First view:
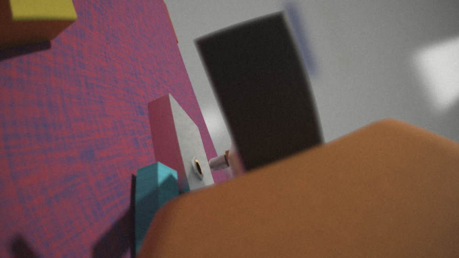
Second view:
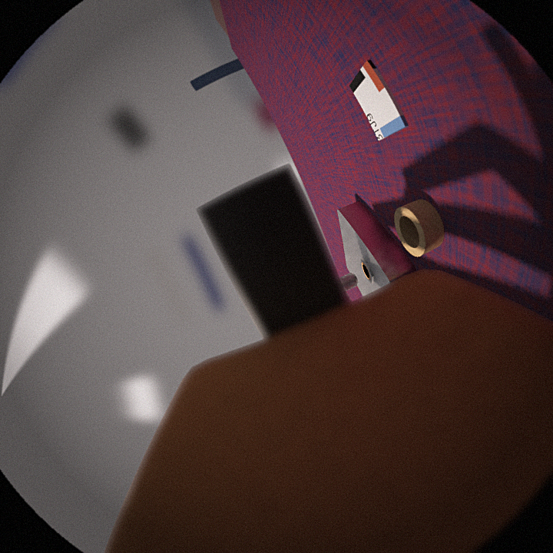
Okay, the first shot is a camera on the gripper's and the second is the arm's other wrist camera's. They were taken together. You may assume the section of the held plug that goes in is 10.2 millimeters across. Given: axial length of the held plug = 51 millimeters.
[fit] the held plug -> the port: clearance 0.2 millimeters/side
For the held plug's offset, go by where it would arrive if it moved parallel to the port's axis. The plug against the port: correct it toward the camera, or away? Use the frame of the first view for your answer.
away
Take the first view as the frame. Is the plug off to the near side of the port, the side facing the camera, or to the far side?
near
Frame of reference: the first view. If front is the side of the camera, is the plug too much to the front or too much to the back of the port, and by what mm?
Too much to the front, 4 mm.
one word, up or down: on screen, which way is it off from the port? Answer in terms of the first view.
down
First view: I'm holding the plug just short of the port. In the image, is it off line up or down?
down
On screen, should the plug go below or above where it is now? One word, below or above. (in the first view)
above
